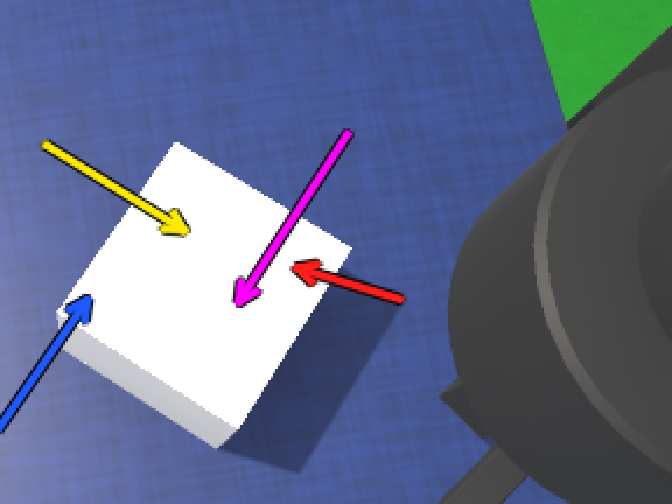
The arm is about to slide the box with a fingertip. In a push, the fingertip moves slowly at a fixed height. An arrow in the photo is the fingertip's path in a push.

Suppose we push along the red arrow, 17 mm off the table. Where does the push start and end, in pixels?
From [400, 299] to [296, 267]

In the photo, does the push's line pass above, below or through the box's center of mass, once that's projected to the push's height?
Above it

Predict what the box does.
It slides, and turns counterclockwise by about 20° (seen from above).
